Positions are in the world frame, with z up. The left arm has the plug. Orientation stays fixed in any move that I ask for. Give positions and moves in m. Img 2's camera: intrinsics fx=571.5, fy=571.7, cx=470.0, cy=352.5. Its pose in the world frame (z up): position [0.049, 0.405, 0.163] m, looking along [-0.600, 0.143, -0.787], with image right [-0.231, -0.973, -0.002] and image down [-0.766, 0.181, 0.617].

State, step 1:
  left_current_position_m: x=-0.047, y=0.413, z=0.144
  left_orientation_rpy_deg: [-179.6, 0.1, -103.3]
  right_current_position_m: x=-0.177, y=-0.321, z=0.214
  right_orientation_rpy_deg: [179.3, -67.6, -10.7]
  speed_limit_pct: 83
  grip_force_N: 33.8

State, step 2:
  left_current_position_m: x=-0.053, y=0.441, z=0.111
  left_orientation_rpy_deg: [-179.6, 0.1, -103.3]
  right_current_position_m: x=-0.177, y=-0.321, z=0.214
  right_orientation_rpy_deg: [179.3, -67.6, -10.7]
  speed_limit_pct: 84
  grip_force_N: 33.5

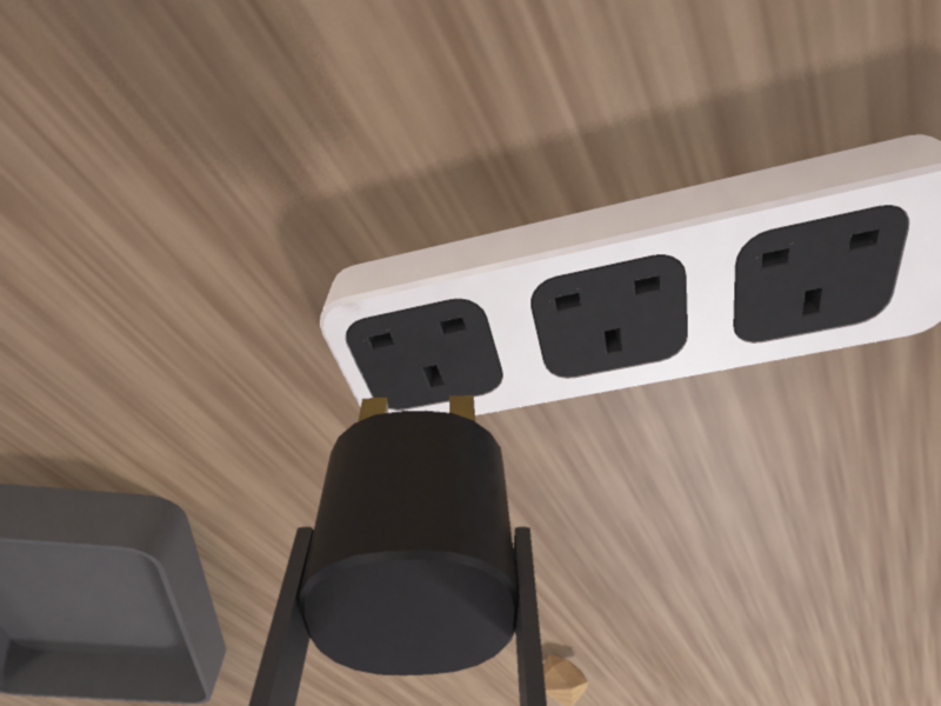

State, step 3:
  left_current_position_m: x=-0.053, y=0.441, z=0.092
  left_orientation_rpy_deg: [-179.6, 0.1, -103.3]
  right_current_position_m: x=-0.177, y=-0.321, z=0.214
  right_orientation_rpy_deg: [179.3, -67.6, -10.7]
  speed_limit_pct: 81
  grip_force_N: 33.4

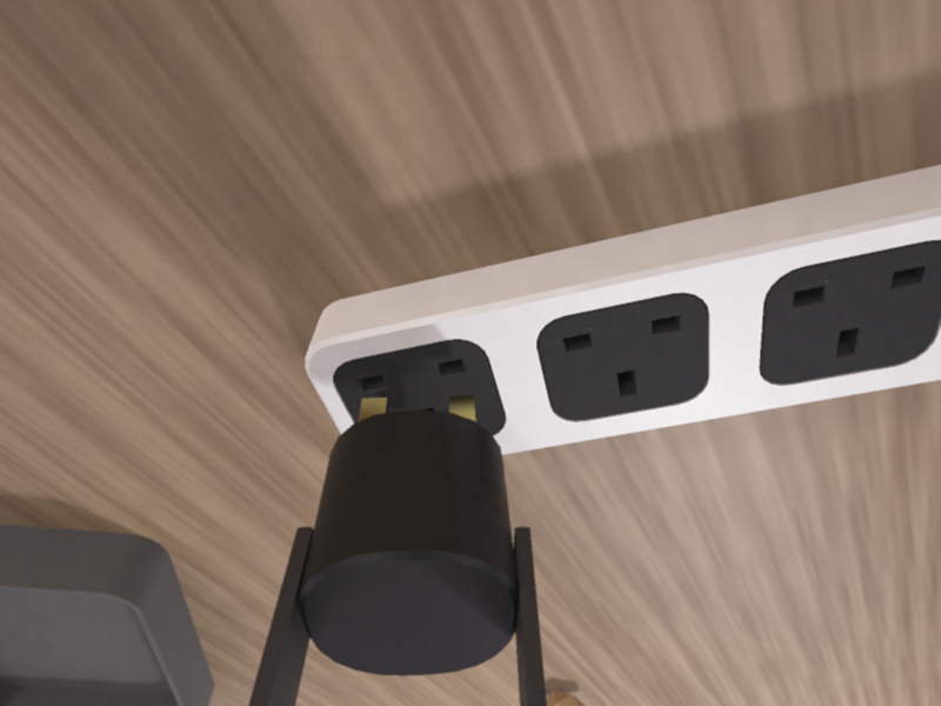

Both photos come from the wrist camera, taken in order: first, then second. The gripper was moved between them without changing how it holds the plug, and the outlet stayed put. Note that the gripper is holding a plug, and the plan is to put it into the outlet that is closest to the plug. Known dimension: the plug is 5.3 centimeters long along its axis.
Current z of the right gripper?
0.214 m

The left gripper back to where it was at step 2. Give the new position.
x=-0.053, y=0.441, z=0.111
